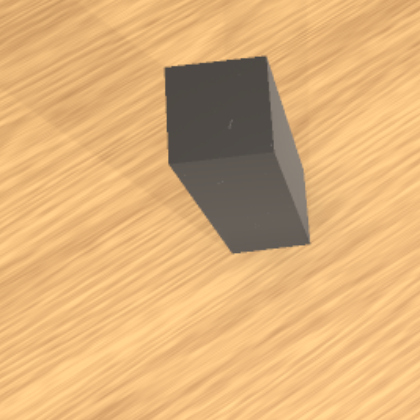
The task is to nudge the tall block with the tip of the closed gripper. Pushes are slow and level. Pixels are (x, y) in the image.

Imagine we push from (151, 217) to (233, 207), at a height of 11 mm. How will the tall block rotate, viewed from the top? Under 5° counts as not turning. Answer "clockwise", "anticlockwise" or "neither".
neither
